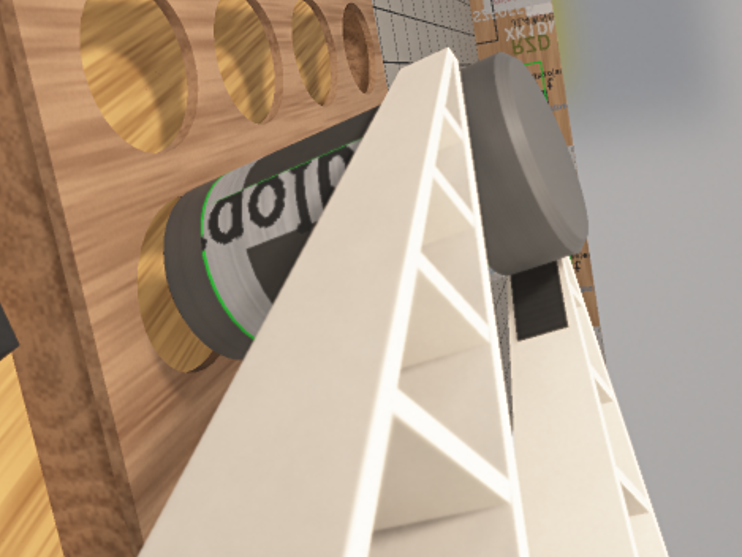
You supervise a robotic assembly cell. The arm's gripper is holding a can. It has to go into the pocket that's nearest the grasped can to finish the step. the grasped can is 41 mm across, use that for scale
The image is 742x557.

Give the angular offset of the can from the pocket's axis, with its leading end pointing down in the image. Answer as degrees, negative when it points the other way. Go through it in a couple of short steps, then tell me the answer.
Leading end at (225, 272)
50 mm back along its center line: (412, 199)
If it were straight, that would be at (434, 249)
The difference has a component of 50.5 px up in the image
At about 4.81 px/mm, that's 50.5 / 4.81 = 10.5 mm
Its tail end leans asin(10.5 / 50) = 12° that way, so its leading end points down in the image
Final answer: 12
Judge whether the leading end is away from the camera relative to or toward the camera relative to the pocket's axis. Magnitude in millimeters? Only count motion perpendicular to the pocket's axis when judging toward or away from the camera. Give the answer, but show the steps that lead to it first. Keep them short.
Leading end at (225, 272), pocket at (194, 281)
Gap along the axis ≈ 13.7 mm
Pushed straight in, it lands at (173, 277)
Its miss has a component of 21.0 px toward the camera
Scale that way ≈ 2.49 px/mm
Offset = 21.0 / 2.49 = 8.4 mm
Final answer: toward, 8.4 mm
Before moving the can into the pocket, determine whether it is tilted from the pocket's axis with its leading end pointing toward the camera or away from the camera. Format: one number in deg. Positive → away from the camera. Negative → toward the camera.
8
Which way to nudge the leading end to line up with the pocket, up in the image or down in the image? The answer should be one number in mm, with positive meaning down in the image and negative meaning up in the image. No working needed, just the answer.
1.5
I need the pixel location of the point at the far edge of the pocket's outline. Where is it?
(239, 276)
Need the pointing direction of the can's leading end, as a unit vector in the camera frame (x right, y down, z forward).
[-0.87, 0.36, 0.34]
